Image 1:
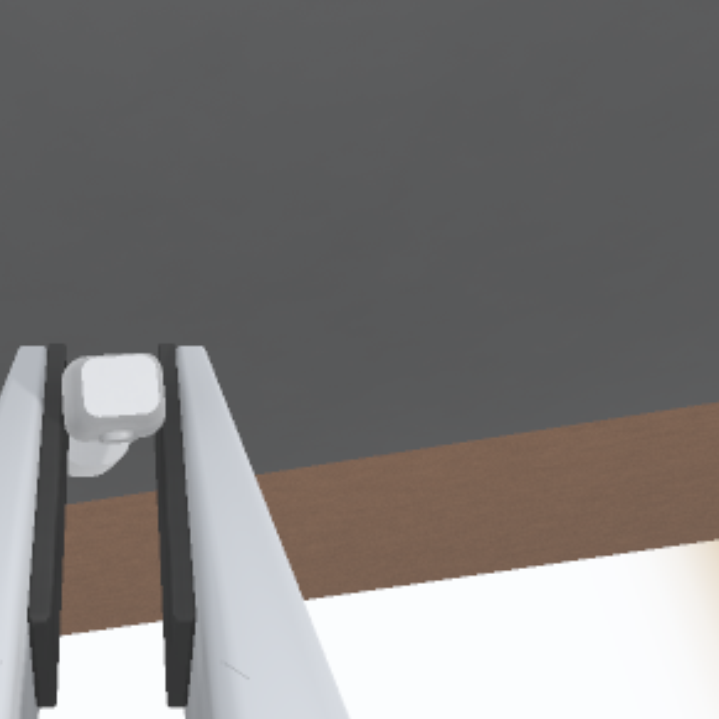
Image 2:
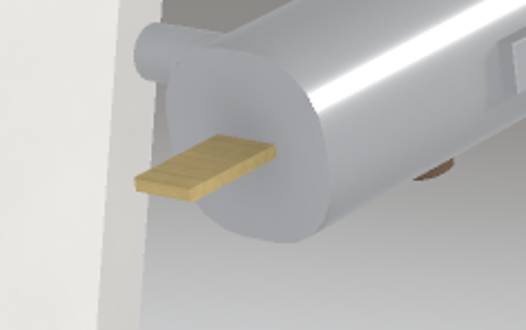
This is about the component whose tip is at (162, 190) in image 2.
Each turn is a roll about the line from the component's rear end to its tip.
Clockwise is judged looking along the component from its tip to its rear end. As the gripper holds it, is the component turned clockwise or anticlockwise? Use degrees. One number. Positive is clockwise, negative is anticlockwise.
+4.8
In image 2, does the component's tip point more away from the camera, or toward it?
Toward
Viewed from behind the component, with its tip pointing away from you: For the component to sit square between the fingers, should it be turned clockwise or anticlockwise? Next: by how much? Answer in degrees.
Clockwise, 4.8 deg
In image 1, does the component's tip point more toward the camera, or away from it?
Away
